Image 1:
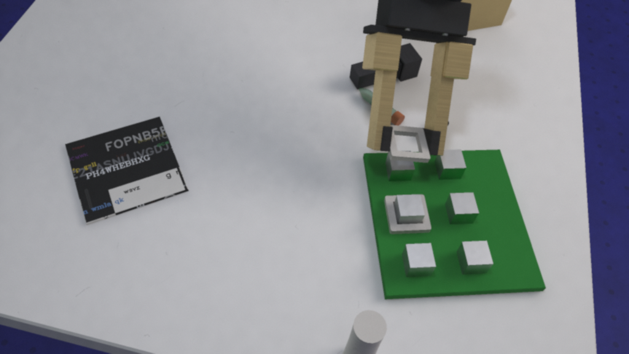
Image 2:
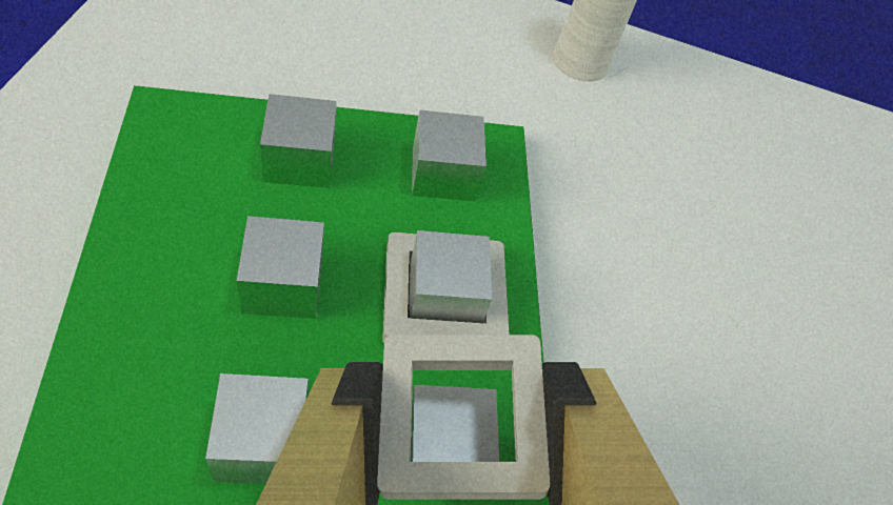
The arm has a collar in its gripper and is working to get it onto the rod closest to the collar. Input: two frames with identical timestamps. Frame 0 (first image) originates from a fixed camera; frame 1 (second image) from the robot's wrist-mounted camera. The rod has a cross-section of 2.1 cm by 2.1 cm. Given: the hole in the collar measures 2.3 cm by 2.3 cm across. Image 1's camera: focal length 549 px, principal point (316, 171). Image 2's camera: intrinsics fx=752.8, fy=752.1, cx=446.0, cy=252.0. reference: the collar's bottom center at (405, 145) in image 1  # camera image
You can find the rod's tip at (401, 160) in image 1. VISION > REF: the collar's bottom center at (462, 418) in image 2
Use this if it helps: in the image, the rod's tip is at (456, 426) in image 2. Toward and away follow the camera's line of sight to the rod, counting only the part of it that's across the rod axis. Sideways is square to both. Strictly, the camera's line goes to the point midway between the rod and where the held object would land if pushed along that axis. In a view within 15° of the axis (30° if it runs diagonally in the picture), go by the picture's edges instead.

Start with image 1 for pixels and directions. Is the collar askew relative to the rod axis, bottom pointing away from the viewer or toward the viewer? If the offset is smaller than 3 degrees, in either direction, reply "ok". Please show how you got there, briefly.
If it were straight, the collar would be seen about 39° from end-on
It's seen about 45° from end-on
Its upper end leans 45 - 39 = 6° away from the viewer, so its bottom points toward the viewer
Answer: Toward
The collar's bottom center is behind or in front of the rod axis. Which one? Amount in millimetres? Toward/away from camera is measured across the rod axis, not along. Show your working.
Image 1: bottom at (405, 145), rod at (401, 160)
Image 2: bottom at (462, 418), rod at (456, 426)
Let g be the gap along the axis, d the offset away from image 1's camera, and s the offset to the right in image 1
s ≈ -0.4 mm
In image 1 it looks 13.6 mm out along the axis: 0.61 g + 0.79 d = 13.6
In image 2 it looks 2.4 mm out along the axis: 0.38 g - 0.92 d - 0.02 s = 2.4
Solving: g = 16.7 mm, d = 4.3 mm
Answer: 4.3 mm behind
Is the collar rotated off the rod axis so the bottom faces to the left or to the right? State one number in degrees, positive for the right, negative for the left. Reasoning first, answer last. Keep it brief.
Bottom at (405, 145)
10 mm back along its center line: (409, 138)
If it were straight, that would be at (407, 138)
The difference has a component of 1.6 px to the right
At about 1.16 px/mm, that's 1.6 / 1.16 = 1.4 mm
Its upper end leans asin(1.4 / 10) = 8° that way, so its bottom points to the left
Answer: -8
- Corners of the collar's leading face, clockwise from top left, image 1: (383, 128), (420, 132), (428, 163), (389, 160)
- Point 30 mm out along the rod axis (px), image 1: (407, 139)
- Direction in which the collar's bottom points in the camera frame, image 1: [-0.21, 0.59, 0.78]
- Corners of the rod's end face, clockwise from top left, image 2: (414, 384), (496, 389), (499, 471), (412, 467)
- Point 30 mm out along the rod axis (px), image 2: (479, 377)
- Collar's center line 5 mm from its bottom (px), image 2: (462, 410)
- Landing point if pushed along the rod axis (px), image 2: (450, 442)
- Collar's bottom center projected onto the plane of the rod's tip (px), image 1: (402, 156)
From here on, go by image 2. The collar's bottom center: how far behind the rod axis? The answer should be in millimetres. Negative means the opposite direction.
-4.3
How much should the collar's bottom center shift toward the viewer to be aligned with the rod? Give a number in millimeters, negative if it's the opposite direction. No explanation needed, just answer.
-4.3
